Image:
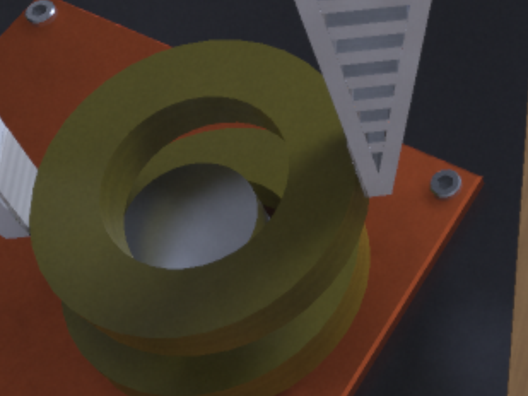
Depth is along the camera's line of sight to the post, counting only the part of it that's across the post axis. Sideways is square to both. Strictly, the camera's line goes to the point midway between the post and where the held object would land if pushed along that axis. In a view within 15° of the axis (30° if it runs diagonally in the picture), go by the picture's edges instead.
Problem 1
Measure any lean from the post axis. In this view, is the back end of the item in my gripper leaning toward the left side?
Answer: Yes
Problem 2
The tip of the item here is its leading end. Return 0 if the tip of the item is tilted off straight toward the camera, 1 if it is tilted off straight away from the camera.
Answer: 1
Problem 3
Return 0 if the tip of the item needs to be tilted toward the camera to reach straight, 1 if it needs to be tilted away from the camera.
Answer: 0
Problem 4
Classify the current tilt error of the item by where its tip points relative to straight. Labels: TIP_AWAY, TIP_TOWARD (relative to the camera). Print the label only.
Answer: TIP_AWAY
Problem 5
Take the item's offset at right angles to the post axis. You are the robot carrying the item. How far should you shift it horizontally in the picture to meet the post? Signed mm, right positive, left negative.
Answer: -5 mm
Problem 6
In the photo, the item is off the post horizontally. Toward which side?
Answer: The right side
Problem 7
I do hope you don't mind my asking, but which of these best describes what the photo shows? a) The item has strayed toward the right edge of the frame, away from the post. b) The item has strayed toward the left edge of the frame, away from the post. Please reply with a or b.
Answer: a
